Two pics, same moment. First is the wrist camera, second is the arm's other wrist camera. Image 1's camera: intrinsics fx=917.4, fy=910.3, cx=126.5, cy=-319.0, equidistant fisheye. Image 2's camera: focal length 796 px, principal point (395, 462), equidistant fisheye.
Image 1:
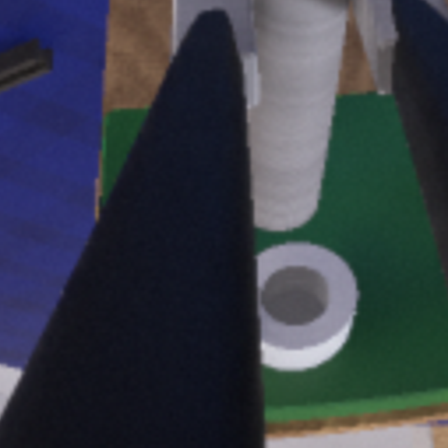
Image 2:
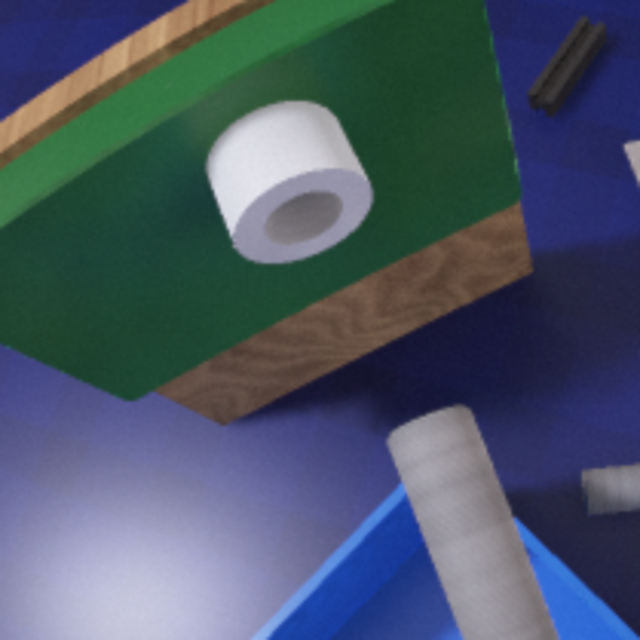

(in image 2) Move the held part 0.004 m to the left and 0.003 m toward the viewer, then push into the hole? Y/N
No. Swing the held part's back end 3 degrees to the right and 9 degrees toward the viewer, pivoting on its tip. Then make that move, and push it straight in.
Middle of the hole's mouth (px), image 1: (295, 295)
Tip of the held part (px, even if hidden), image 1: (277, 201)
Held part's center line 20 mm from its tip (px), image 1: (286, 125)
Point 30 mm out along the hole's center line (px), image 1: (301, 235)
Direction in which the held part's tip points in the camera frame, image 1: [0.04, 0.92, 0.38]
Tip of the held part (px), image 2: (426, 420)
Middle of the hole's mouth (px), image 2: (304, 218)
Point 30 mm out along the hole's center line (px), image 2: (376, 380)
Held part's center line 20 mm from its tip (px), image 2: (477, 551)
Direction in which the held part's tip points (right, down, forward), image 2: [-0.36, -0.93, 0.10]
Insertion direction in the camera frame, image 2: [-0.39, -0.89, 0.25]
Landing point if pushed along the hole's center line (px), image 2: (332, 215)
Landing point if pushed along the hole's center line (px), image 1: (274, 282)
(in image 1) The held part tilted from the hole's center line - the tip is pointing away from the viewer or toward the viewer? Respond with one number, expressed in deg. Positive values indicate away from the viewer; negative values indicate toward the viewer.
-9
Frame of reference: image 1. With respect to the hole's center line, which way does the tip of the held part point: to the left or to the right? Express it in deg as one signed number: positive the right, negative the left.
-3
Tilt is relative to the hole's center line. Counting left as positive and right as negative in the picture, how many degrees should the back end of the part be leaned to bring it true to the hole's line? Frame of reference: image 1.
3°
